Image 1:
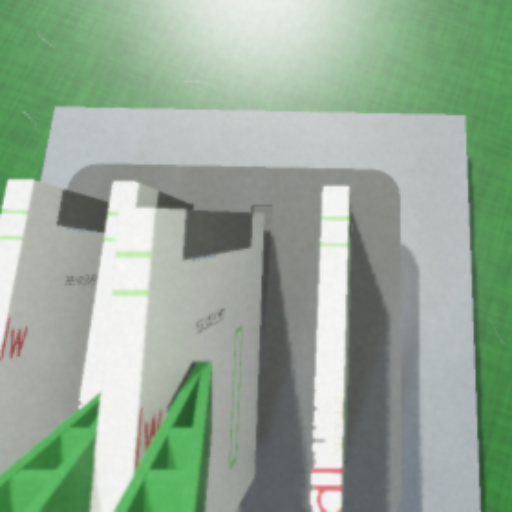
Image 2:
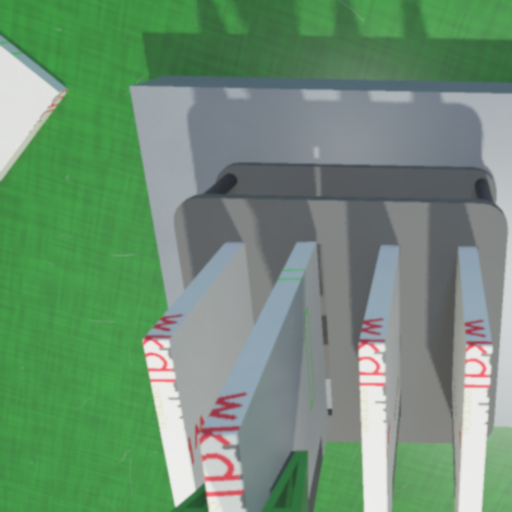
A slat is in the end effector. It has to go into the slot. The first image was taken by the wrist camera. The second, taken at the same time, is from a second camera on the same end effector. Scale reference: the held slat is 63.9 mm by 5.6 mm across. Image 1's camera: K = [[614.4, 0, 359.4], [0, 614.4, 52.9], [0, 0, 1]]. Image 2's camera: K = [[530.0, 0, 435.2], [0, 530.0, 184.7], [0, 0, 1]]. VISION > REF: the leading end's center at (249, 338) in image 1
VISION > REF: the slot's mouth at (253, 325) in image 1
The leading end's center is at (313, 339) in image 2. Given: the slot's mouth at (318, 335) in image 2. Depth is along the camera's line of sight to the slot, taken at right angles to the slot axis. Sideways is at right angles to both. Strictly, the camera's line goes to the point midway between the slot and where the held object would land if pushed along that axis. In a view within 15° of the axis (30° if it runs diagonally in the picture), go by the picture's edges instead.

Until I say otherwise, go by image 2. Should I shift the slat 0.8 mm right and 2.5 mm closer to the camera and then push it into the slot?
Not yet. That move goes the wrong way. Swing the slat's back end 2.1 degrees left and 5.7 degrees farther from the camera, pivoting on its leading end. Move the slat 0.8 mm right and 2.5 mm farther from the camera. Then push it straight in.
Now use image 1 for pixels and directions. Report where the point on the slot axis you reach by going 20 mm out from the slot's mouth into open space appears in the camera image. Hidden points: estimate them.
(240, 332)
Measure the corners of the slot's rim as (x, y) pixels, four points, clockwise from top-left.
(251, 205), (272, 205), (255, 462), (231, 462)
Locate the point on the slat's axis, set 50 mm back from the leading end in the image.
(184, 388)
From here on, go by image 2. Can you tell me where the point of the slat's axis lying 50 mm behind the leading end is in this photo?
(277, 465)
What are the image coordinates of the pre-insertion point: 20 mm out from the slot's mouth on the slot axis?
(303, 377)
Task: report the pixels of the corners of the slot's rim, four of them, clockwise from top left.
(301, 243), (322, 243), (332, 415), (314, 415)
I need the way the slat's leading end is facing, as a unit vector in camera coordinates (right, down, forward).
[-0.07, -0.26, 0.96]
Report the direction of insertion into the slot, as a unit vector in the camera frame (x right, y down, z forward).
[0.00, -0.34, 0.94]
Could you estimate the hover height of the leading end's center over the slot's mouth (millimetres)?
5.9 mm
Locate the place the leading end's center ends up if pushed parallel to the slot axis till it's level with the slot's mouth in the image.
(317, 328)
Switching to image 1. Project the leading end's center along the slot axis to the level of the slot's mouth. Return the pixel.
(252, 336)
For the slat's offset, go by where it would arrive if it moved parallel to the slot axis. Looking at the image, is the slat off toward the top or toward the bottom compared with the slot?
It's off toward the bottom of the image.
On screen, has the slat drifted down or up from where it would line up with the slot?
Down
